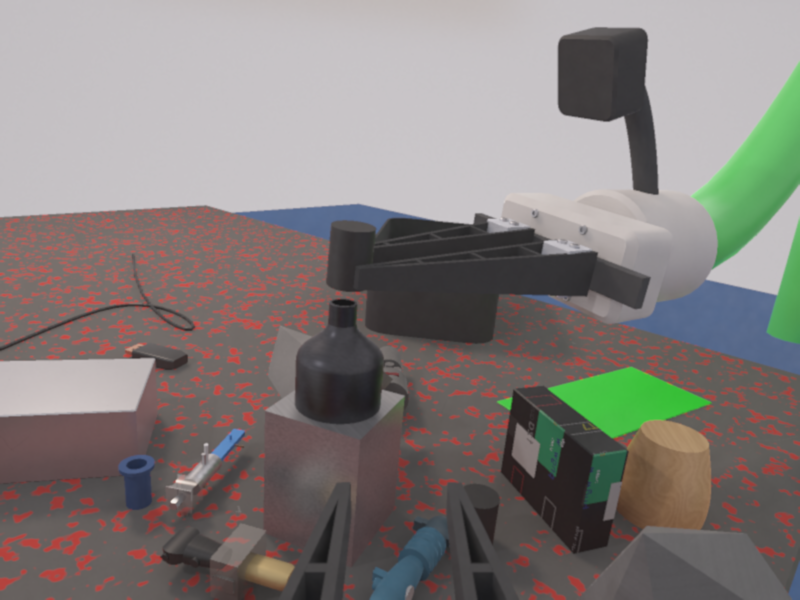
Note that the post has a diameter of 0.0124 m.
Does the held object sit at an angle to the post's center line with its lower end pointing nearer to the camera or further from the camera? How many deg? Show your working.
If it were straight, the held object would be seen about 74° from end-on
It's seen about 70° from end-on
Its top leans 74 - 70 = 4° nearer to the camera, so its lower end points further from the camera
So: 4° further
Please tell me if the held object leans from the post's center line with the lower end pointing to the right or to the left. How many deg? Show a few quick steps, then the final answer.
Lower end at [347, 284]
20 mm back along its center line: [352, 239]
If it were straight, that would be at [350, 238]
The difference has a component of 1.9 px to the right
At about 2.4 px/mm, that's 1.9 / 2.4 = 0.8 mm
Its top leans asin(0.8 / 20) = 2° that way, so its lower end points to the left
So: 2° left
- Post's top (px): [343, 302]
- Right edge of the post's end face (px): [357, 303]
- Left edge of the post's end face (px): [329, 301]
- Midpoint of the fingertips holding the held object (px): [343, 269]
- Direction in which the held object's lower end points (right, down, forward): [-0.12, 0.93, 0.35]
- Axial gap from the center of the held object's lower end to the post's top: 7.9 mm
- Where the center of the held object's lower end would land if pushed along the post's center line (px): [346, 302]
